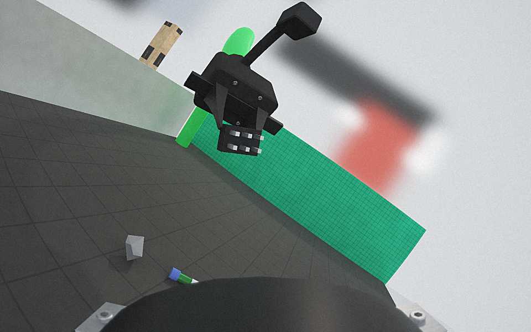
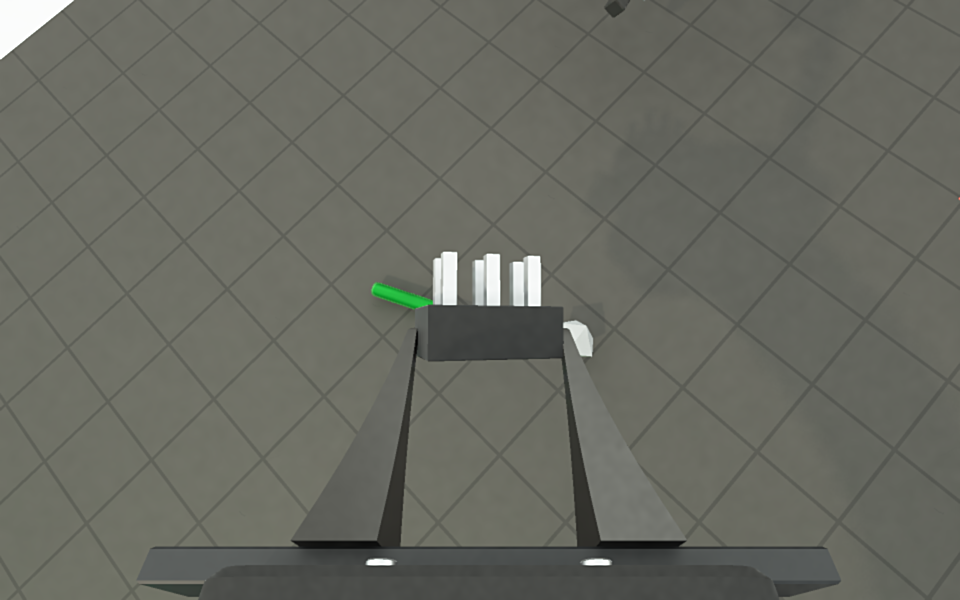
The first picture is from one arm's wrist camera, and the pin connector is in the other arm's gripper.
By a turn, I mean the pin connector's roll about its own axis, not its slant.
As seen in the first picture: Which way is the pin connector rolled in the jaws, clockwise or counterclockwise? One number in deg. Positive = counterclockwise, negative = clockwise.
+17
